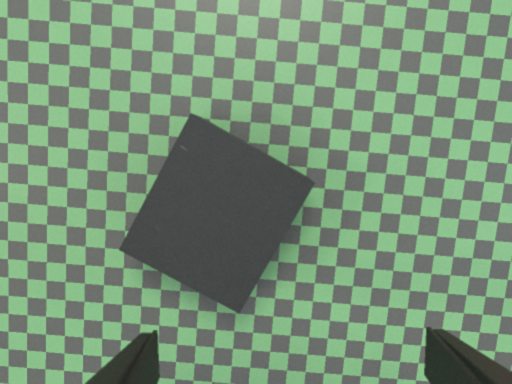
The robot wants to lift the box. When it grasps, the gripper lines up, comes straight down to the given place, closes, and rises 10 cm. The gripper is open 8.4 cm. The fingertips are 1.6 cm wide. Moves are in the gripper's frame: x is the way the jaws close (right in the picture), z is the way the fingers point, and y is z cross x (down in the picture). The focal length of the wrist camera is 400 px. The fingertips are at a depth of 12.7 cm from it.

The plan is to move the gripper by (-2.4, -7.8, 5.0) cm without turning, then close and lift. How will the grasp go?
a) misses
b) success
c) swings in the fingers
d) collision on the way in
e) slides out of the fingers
e

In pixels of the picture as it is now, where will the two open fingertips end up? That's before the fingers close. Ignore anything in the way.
(121, 112) and (324, 109)

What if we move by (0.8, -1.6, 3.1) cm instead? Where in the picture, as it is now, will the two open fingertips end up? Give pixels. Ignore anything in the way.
(195, 273) and (412, 270)

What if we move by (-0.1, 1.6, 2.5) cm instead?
(173, 356) and (391, 353)
